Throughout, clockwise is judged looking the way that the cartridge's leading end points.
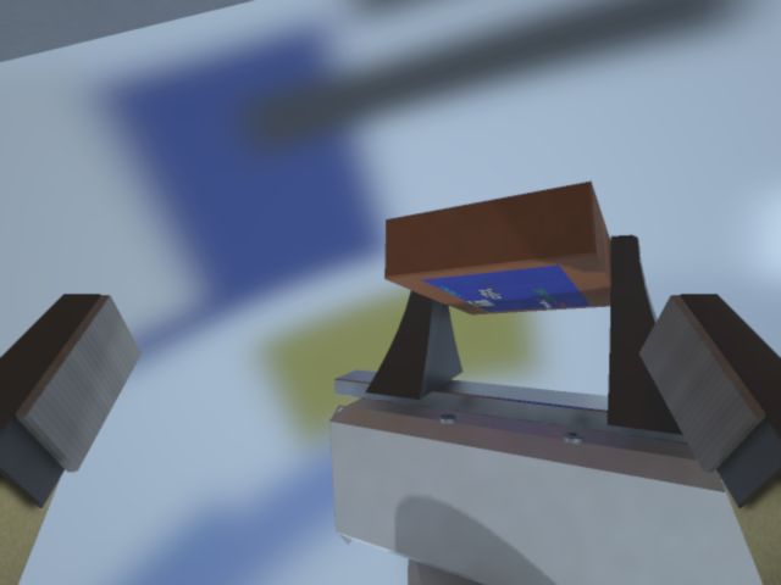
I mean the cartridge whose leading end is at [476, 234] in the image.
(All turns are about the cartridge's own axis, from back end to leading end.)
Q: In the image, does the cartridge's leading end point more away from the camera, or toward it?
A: Toward

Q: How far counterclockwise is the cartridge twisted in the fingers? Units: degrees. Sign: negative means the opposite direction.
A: -5

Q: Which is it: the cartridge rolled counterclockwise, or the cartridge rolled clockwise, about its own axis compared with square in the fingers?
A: Clockwise
